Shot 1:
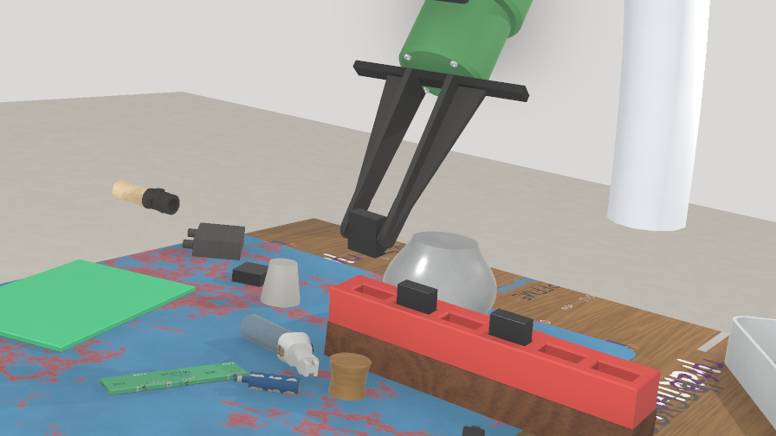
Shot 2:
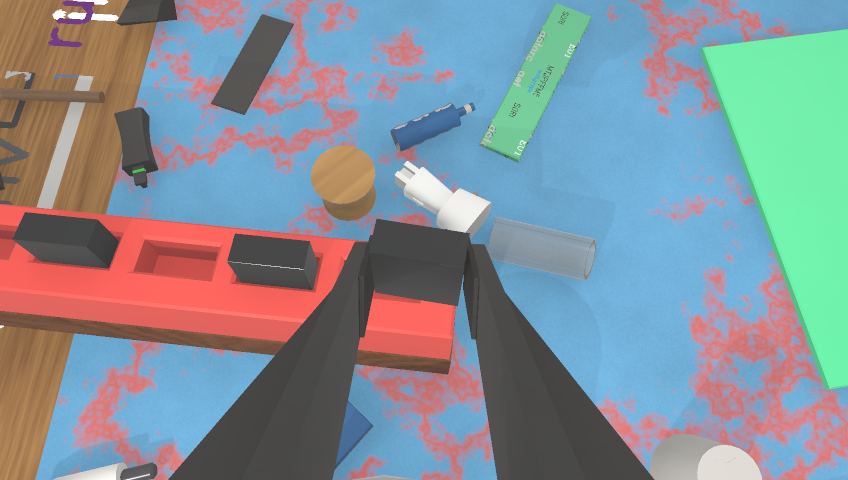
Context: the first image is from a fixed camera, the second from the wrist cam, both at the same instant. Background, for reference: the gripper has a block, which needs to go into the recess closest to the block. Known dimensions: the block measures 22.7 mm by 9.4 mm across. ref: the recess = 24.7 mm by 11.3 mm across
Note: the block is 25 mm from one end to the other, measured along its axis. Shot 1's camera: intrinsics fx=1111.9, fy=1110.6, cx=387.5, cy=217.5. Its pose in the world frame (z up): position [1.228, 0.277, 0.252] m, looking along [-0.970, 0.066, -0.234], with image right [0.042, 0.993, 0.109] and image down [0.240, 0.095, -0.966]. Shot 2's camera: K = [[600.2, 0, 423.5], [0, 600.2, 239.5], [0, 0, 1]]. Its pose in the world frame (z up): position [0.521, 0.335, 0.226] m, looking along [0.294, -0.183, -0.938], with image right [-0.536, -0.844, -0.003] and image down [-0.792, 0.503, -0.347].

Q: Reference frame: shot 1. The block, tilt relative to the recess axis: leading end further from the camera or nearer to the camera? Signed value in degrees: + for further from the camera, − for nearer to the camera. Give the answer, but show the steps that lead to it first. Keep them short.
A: If it were straight, the block would be seen about 69° from end-on
It's seen about 69° from end-on
Its rear end leans 69 - 69 = 0°
Final answer: 0
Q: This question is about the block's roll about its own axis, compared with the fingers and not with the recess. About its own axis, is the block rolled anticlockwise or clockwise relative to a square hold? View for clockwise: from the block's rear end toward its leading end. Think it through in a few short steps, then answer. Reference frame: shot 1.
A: Across its leading end, its midline runs from (352, 247) to (380, 256)
Square in the fingers, that would run from (350, 248) to (381, 255)
So it's rolled about 9° clockwise
Final answer: clockwise
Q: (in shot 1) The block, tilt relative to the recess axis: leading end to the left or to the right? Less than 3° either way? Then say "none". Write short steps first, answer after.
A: Leading end at (366, 251)
20 mm back along its center line: (367, 221)
If it were straight, that would be at (367, 221)
The difference has a component of 0.0 px to the right
At about 1.62 px/mm, that's 0.0 / 1.62 = 0.0 mm
Its rear end leans asin(0.0 / 20) = 0° that way
Final answer: none
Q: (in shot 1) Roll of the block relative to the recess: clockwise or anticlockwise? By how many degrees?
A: clockwise, 4°
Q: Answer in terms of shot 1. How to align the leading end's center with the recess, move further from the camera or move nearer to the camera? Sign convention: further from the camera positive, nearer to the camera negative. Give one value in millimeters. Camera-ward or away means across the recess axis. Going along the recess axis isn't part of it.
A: -14.8
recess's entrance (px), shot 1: (373, 291)
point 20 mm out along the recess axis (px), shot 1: (374, 260)
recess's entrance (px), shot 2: (380, 278)
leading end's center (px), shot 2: (419, 283)
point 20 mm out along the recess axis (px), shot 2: (376, 250)
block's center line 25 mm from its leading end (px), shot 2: (419, 242)
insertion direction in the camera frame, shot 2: [-0.01, 0.45, 0.89]
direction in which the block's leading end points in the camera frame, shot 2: [-0.01, 0.45, 0.89]
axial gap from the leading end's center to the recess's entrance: 20.0 mm
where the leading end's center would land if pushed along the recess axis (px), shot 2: (419, 309)
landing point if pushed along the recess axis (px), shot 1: (365, 281)
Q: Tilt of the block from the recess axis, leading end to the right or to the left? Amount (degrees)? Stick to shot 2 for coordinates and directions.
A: 0°
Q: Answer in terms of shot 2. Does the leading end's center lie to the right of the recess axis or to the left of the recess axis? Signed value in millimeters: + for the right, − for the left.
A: 11.2
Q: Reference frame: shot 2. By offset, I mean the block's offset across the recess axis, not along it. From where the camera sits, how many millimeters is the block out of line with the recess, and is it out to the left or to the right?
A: 11.2 mm, to the right
